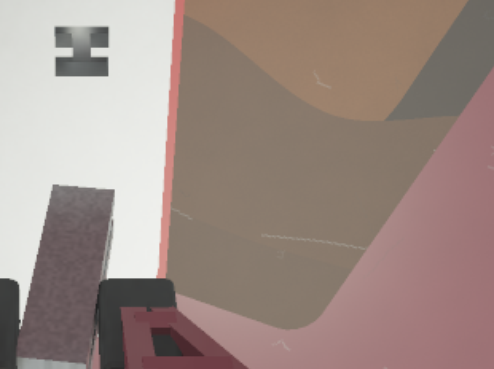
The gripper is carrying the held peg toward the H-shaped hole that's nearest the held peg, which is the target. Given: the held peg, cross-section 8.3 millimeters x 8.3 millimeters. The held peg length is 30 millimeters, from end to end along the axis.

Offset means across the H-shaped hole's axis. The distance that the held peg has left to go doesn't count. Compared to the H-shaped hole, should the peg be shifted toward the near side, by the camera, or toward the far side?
Toward the near side, 3 mm.
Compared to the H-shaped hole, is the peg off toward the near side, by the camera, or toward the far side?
Toward the far side, 3 mm.
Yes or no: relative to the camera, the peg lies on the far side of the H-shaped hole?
Yes
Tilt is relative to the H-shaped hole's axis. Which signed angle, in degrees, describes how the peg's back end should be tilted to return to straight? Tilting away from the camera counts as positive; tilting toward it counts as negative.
-11°
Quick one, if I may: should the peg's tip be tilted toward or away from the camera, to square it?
Away
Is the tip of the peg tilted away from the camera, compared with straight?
No
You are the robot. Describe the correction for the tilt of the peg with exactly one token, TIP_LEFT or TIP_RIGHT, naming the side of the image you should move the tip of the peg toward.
TIP_LEFT
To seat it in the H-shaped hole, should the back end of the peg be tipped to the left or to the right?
right
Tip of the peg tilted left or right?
Right
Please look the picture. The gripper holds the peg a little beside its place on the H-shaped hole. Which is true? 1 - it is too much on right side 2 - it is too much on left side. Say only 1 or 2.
2
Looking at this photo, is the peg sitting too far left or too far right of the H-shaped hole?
It's sitting too far left.
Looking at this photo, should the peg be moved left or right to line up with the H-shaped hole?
It should be moved right.
